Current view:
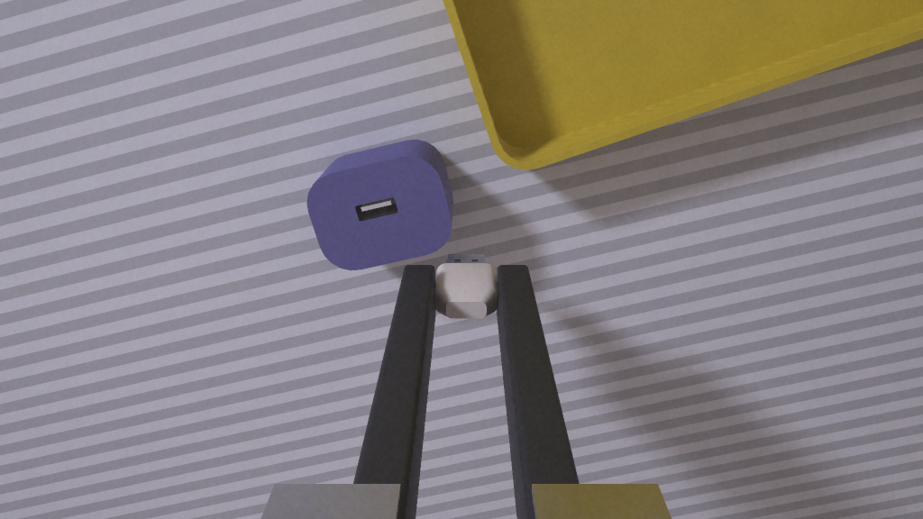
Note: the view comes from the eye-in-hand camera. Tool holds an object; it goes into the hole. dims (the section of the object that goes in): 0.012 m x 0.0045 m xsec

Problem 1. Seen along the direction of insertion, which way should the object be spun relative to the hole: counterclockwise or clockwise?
It should be spun counterclockwise.

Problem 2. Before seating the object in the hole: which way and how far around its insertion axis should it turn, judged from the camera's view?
counterclockwise 13°

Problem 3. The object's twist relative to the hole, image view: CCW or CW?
CW

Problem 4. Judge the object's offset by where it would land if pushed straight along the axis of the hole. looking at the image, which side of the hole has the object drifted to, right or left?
right

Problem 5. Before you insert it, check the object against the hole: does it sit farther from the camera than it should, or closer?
Farther

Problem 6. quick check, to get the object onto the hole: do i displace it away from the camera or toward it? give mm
toward the camera, 10.2 mm

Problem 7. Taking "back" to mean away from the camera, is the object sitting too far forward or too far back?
too far back
